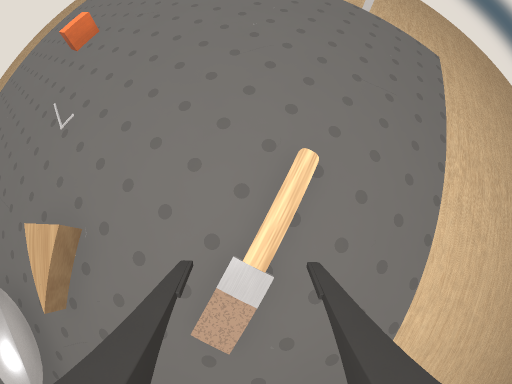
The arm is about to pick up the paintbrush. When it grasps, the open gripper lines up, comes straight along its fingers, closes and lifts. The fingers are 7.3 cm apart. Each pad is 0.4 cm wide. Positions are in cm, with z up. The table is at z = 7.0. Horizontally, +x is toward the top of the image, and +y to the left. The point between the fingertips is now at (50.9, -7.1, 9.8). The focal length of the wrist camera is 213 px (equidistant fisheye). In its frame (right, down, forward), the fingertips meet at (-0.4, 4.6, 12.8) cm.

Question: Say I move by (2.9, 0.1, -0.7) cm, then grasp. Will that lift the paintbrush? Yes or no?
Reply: No

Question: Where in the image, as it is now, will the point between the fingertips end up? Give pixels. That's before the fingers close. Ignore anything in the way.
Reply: (247, 222)

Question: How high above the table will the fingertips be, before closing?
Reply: 2.1 cm
